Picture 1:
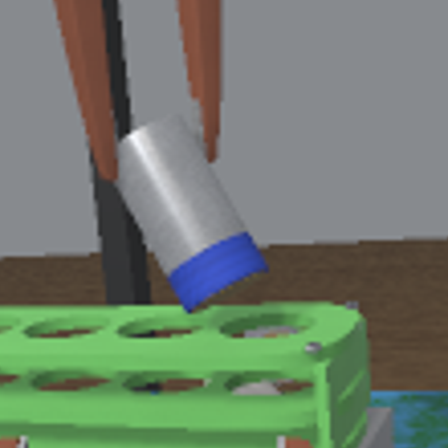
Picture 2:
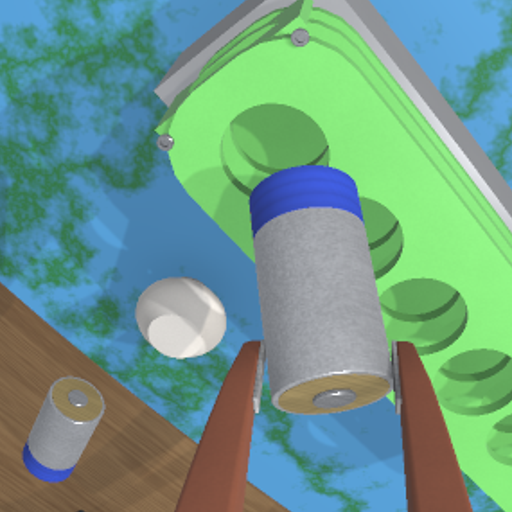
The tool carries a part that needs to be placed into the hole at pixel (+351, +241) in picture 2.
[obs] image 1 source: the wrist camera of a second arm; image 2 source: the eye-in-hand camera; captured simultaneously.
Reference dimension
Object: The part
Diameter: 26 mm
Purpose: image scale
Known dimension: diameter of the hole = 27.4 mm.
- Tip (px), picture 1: [228, 292]
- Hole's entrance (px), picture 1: [163, 326]
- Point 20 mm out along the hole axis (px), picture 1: [156, 258]
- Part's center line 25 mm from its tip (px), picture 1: [185, 214]
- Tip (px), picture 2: [303, 196]
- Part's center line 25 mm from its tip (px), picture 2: [317, 289]
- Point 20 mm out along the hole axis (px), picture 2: [350, 285]
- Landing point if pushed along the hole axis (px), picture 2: [306, 177]
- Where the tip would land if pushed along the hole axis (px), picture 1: [232, 328]
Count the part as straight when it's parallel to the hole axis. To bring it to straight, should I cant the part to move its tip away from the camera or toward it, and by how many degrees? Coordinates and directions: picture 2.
Tip away from the camera, 28°
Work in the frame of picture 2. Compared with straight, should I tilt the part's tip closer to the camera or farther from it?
Farther from the camera.
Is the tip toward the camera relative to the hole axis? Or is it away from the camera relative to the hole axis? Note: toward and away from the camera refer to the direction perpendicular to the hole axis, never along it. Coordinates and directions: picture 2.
Toward
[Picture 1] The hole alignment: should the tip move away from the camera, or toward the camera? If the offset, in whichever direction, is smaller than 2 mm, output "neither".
Away
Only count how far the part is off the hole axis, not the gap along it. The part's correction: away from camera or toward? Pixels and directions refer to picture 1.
Away from the camera.
